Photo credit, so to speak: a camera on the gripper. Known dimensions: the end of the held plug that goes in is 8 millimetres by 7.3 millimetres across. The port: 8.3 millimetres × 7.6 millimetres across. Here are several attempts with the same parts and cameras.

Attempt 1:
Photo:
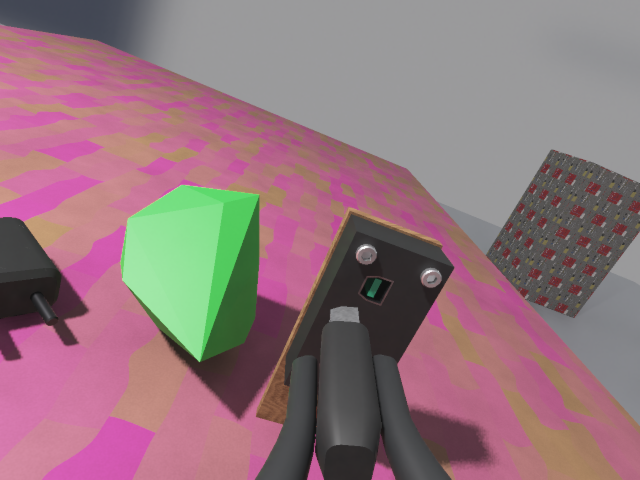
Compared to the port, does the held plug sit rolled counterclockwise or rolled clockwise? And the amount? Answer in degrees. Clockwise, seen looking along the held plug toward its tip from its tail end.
Counterclockwise, 19°
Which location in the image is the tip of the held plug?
(343, 318)

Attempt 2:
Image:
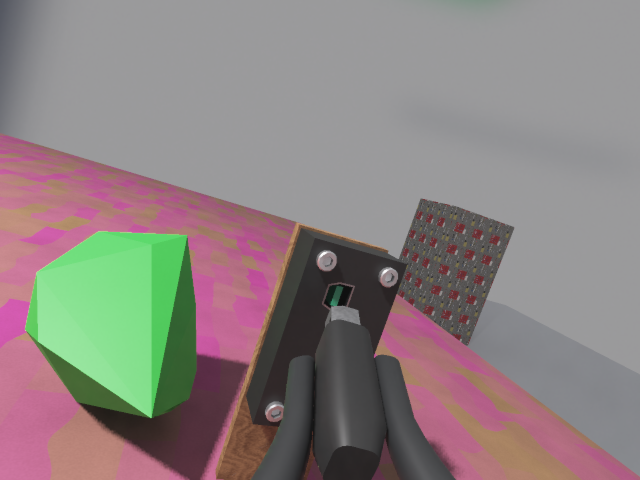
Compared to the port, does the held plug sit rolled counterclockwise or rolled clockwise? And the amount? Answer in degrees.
Counterclockwise, 3°
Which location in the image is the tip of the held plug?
(340, 318)

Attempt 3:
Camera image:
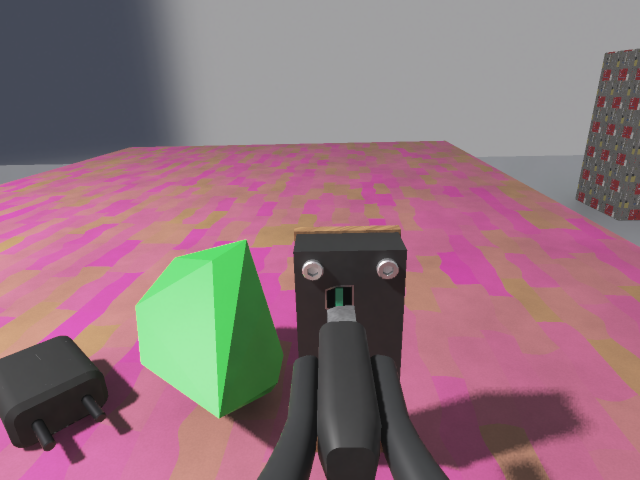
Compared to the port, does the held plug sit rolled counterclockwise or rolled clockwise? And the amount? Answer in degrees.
0°
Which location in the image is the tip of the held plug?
(340, 318)

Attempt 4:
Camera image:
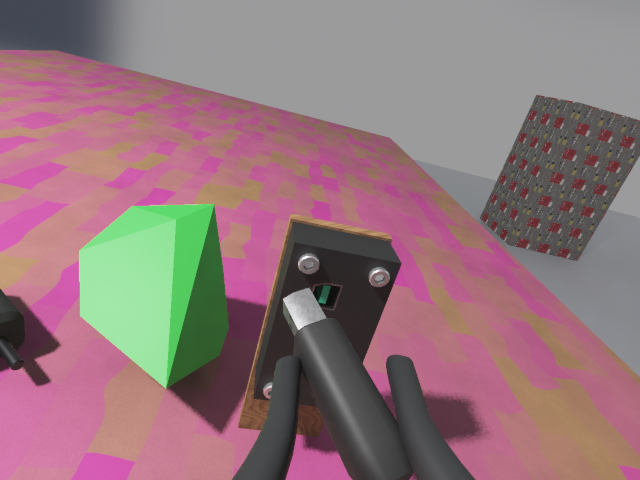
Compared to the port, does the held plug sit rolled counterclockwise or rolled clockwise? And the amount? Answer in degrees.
Counterclockwise, 16°
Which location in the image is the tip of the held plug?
(295, 301)

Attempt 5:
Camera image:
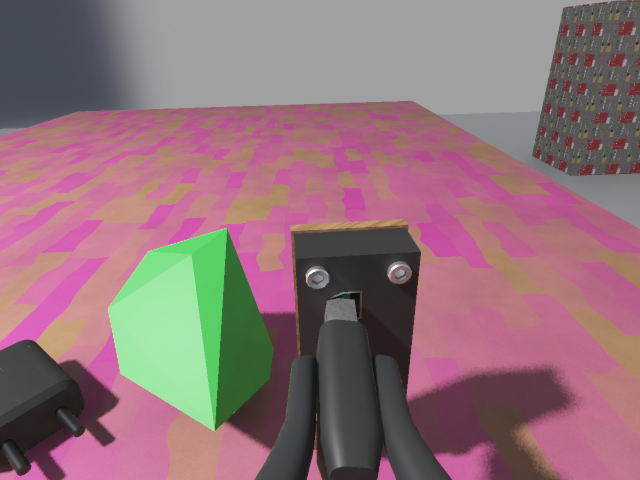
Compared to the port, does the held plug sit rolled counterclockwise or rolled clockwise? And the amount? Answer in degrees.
Clockwise, 8°
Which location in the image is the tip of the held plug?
(338, 309)

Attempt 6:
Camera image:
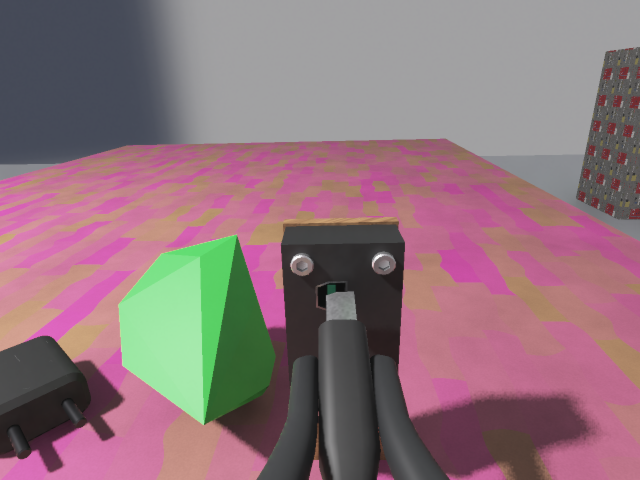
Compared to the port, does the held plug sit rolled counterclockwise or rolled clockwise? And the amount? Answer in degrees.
0°
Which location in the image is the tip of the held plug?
(339, 302)

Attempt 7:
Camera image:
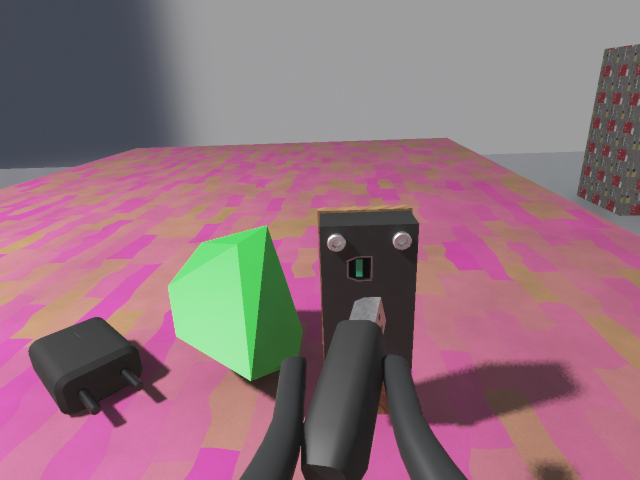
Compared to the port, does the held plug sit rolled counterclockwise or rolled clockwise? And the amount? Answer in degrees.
Counterclockwise, 11°
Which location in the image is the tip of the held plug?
(370, 308)

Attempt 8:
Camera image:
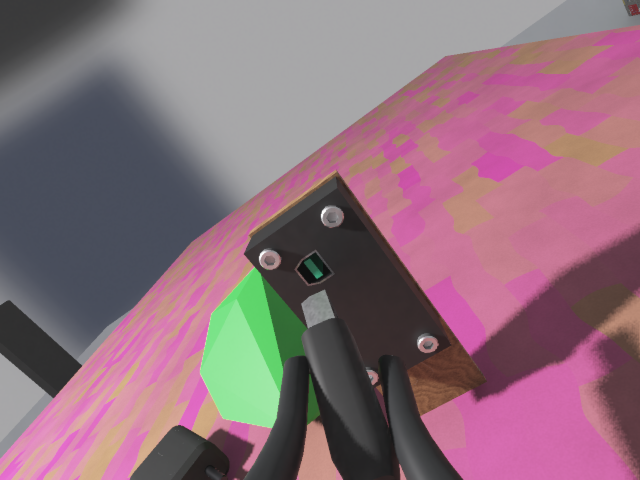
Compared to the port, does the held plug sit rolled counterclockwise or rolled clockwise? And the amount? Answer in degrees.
Clockwise, 13°
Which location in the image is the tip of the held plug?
(317, 303)
